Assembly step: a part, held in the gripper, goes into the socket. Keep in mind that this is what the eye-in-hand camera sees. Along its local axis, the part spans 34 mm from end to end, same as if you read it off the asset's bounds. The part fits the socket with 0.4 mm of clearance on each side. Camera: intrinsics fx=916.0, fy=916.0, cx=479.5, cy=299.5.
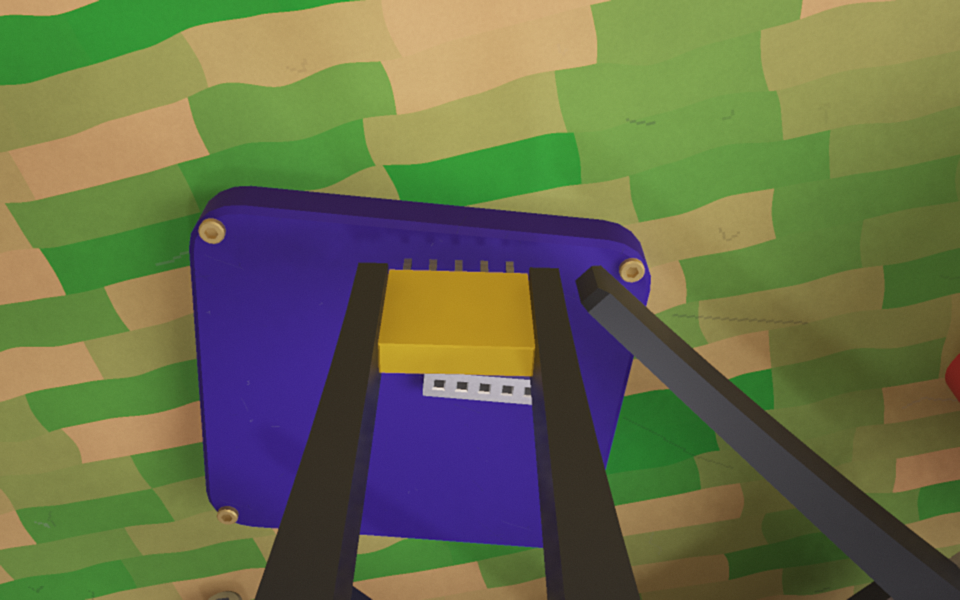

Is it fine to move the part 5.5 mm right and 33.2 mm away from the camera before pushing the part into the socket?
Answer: Not yet. Roll the part 4° clockwise, as seen from its tail end. Then make that move, and guide it straight in.
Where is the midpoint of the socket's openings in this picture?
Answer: (484, 388)
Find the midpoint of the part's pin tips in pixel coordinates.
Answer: (458, 263)
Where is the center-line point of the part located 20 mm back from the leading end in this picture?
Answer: (457, 317)
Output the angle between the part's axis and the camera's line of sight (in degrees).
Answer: 30
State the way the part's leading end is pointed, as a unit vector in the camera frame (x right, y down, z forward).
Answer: [-0.01, -0.53, 0.85]
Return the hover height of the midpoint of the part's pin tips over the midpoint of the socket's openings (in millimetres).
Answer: 1.7
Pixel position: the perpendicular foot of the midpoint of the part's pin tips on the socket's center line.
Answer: (484, 393)
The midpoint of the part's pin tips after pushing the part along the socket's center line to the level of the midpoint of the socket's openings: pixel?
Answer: (458, 259)
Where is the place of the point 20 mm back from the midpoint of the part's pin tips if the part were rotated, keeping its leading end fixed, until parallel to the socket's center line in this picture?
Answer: (457, 319)
